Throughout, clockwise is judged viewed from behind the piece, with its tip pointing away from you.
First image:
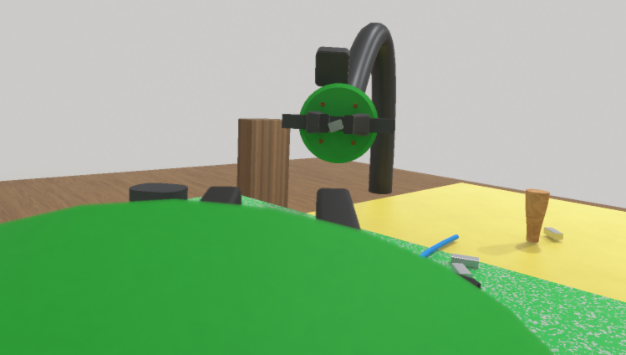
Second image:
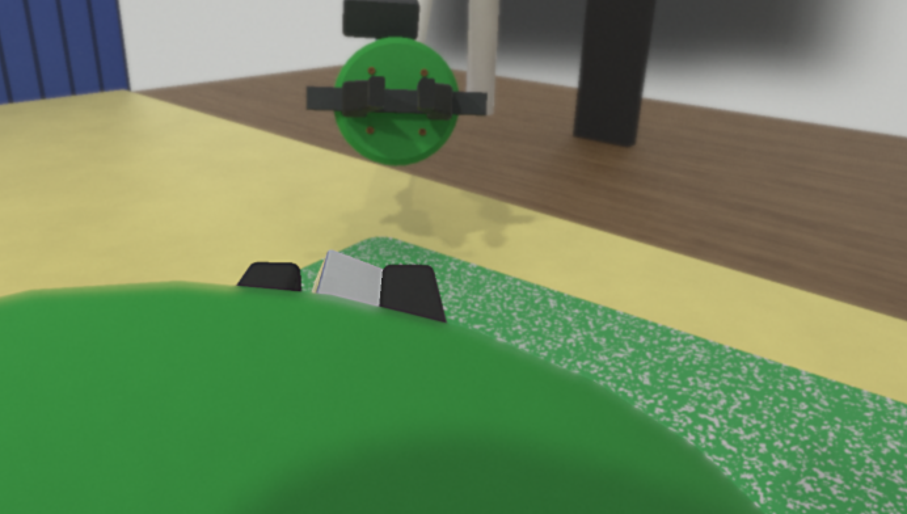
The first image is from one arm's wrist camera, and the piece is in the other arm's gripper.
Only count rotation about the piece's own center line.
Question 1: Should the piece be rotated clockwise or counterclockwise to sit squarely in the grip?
counterclockwise
